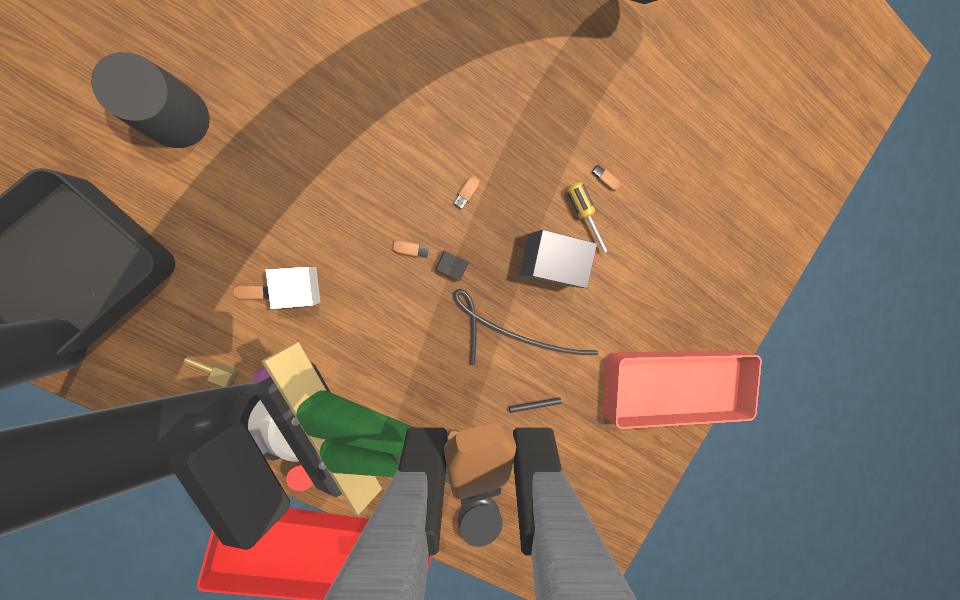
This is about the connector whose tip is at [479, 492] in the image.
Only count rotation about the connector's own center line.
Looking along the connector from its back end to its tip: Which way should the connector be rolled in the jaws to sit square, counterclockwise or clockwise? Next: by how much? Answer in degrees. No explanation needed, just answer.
Clockwise, 15°
